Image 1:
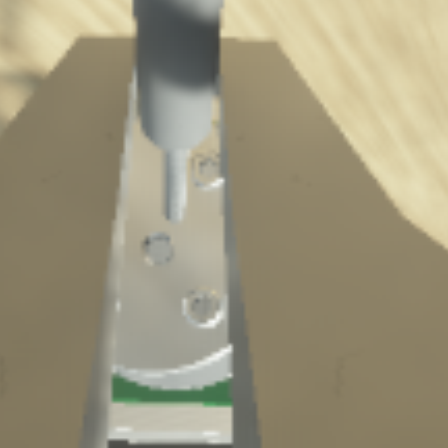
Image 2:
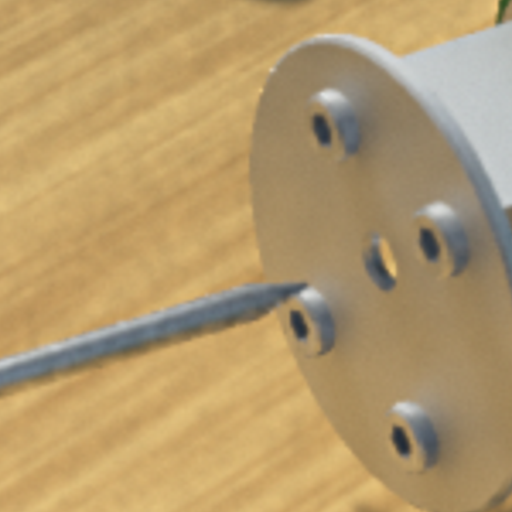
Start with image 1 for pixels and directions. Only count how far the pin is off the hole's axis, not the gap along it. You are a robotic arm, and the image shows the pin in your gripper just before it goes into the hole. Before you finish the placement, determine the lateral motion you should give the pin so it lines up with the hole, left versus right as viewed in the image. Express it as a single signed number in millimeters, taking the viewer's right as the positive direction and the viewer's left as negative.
-3.3 mm

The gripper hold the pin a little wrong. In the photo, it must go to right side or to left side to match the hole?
Left side

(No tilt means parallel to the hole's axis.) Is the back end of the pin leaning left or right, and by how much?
Right, 8°

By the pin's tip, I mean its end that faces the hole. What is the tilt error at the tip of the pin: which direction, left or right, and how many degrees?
Left, 8°

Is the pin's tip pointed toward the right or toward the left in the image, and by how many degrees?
Toward the left, 8°

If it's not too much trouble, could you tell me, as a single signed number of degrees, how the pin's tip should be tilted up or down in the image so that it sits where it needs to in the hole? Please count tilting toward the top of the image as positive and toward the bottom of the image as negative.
+5°

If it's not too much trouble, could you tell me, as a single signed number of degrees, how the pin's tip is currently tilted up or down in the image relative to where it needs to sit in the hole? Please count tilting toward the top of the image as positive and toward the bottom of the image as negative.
-5°

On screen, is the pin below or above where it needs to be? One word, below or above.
above

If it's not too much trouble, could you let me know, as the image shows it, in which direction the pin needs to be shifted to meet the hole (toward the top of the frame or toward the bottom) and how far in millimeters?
Toward the bottom of the frame, 3.2 mm
